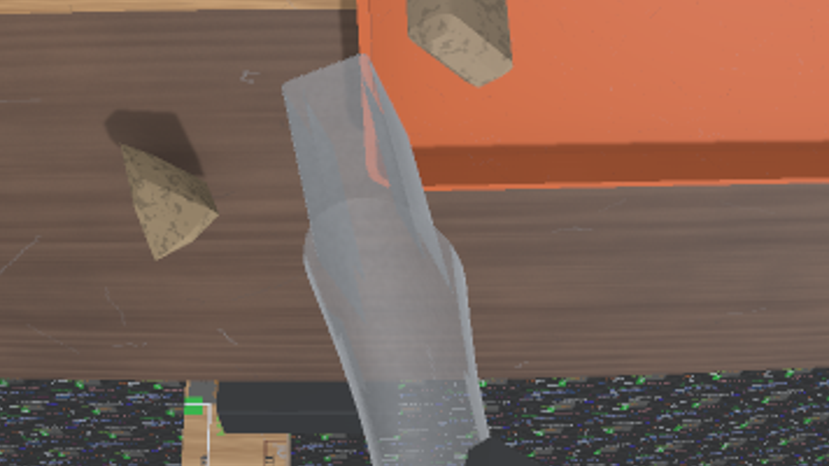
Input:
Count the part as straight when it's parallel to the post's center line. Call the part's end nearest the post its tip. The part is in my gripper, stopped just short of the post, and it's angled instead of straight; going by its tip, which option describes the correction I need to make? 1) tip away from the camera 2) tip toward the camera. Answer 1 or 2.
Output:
2
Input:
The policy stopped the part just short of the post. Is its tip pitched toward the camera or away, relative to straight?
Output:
Its tip is pitched away from the camera.
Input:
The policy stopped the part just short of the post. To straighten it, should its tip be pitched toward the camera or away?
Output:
Its tip should be pitched toward the camera.
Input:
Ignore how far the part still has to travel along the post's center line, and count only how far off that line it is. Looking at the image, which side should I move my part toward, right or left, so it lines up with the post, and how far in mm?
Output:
Right, 14.2 mm
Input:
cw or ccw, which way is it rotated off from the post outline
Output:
cw
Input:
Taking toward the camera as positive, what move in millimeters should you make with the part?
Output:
7.2 mm
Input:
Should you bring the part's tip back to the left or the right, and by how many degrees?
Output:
The right, 11°
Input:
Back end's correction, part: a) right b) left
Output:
b
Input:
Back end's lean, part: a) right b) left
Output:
a
